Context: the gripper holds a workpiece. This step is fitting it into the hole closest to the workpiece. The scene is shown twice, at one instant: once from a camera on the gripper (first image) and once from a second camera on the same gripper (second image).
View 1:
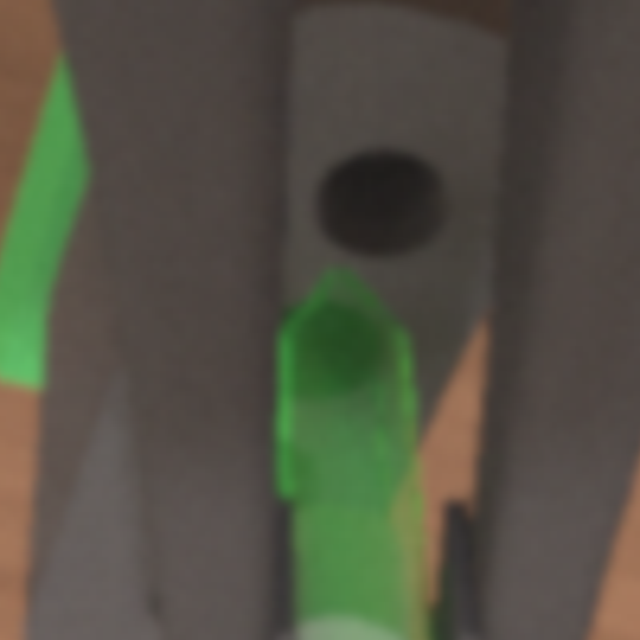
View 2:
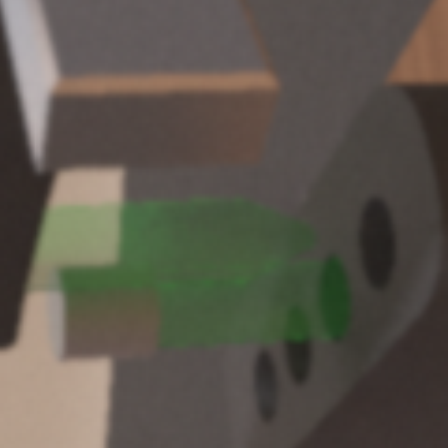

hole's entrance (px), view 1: [382, 204]
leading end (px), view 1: [339, 279]
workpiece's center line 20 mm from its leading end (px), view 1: [350, 452]
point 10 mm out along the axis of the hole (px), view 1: [389, 283]
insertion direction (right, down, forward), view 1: [0.00, -0.75, 0.66]
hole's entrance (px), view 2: [376, 243]
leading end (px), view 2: [311, 236]
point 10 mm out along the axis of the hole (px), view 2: [297, 247]
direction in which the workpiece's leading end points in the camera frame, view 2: [1.00, -0.05, 0.04]
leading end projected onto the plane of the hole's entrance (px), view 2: [363, 234]
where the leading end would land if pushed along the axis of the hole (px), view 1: [335, 227]
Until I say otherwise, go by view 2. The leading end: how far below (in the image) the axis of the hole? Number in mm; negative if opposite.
-1.2
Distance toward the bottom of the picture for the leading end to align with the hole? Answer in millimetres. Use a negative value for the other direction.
1.2
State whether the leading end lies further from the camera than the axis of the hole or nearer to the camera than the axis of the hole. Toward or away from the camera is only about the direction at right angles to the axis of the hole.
further
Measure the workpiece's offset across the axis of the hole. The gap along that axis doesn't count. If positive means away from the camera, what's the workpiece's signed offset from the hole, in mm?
+4.1 mm
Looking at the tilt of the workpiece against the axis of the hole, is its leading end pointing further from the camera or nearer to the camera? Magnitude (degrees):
0°
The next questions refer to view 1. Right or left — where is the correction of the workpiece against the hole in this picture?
Right
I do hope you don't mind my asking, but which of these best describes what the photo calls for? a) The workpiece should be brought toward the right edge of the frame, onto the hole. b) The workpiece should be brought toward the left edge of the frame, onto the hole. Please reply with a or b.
a
